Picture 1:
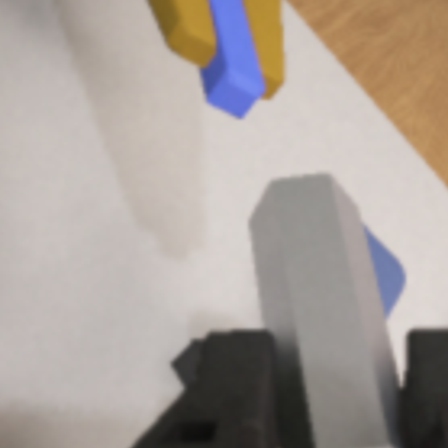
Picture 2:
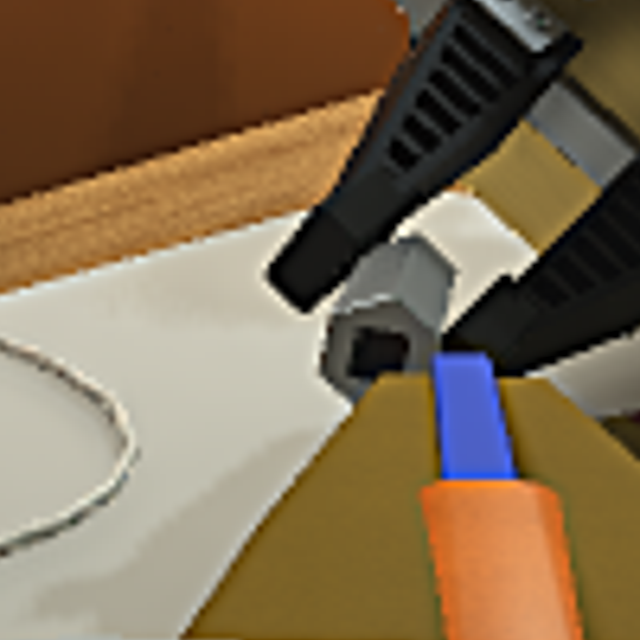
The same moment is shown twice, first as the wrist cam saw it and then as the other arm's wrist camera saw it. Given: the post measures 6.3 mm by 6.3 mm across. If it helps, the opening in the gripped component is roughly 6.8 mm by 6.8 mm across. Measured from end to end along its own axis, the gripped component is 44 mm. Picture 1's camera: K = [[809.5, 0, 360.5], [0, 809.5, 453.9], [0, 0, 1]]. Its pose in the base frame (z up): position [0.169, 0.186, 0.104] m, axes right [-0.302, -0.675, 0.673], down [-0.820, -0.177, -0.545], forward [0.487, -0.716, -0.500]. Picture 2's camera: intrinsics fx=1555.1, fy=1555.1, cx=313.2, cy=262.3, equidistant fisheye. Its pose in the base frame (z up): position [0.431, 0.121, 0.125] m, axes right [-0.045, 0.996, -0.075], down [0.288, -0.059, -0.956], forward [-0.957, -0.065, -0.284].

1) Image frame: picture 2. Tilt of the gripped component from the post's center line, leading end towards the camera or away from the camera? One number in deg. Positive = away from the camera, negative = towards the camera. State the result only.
-1

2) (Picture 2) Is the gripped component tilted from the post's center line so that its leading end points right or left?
left

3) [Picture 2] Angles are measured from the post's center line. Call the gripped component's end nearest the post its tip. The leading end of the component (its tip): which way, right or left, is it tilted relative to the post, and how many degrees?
Left, 5°

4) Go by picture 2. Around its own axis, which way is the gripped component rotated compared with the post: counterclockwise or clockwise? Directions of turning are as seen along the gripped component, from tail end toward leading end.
counterclockwise
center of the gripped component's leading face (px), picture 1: (303, 212)
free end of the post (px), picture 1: (236, 100)
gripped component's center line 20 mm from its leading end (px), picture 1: (324, 322)
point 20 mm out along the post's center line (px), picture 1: (262, 205)
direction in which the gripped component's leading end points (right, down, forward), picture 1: [-0.17, -0.86, 0.49]
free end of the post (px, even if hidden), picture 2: (459, 380)
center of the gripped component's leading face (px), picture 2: (378, 356)
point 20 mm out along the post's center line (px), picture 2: (453, 337)
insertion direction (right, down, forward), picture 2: [-0.05, 0.19, -0.98]
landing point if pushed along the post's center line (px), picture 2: (376, 392)
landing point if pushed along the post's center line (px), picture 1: (281, 134)
